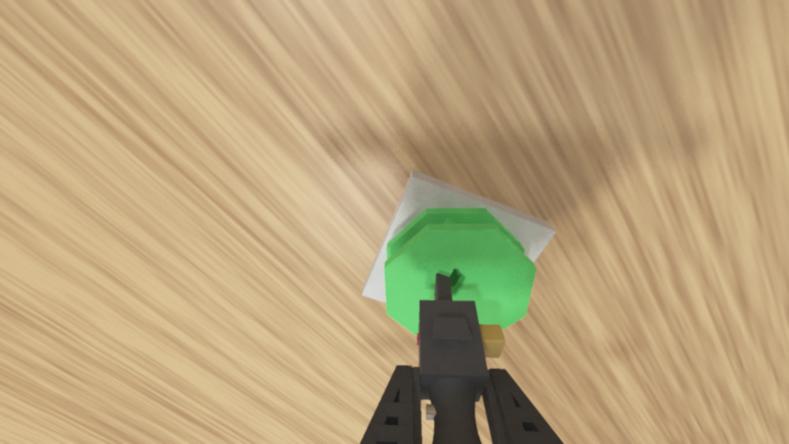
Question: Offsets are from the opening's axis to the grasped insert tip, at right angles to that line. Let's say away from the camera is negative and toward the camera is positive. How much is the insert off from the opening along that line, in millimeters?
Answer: +3.6 mm
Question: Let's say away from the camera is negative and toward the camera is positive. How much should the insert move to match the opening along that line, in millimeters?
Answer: -3.6 mm
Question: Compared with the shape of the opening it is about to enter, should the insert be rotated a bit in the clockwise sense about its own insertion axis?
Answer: Yes
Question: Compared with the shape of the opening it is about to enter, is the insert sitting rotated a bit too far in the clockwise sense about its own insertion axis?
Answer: No
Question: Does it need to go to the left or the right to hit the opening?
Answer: right
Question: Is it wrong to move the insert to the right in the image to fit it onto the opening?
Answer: No
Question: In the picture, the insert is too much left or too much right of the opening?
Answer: Too much left
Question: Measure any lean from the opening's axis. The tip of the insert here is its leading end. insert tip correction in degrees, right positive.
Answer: -3
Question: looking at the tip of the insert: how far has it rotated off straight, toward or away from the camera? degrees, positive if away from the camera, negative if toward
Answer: -13°
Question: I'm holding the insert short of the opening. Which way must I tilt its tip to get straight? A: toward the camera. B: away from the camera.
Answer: B
